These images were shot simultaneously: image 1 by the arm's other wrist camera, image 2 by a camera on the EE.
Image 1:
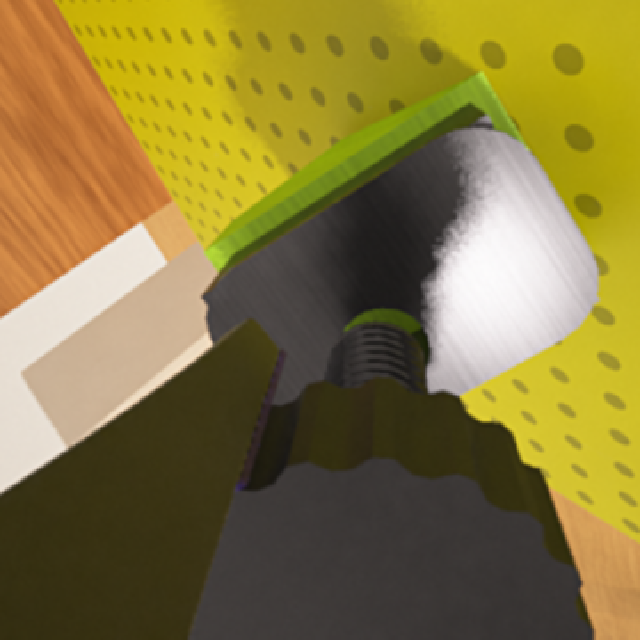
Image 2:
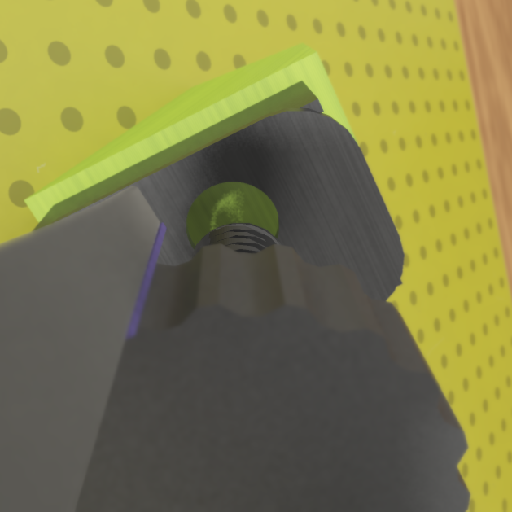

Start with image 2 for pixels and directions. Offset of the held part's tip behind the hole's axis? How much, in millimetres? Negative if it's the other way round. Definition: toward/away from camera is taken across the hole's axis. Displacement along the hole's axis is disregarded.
+3.9
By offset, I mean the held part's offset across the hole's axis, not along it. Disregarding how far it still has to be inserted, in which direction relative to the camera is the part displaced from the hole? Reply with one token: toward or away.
away
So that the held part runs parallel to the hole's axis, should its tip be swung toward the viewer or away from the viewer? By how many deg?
toward, 0.4°
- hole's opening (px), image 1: (384, 351)
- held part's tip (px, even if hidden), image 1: (376, 363)
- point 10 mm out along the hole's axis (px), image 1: (384, 375)
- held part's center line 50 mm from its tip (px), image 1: (368, 576)
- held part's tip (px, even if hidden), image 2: (238, 266)
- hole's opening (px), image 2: (232, 226)
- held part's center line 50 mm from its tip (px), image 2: (245, 441)
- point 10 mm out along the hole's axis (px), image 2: (233, 244)
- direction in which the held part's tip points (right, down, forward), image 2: [-0.02, -0.32, 0.95]
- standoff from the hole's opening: 12.0 mm
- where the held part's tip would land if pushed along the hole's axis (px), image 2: (237, 242)
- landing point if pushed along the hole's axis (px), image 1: (378, 335)
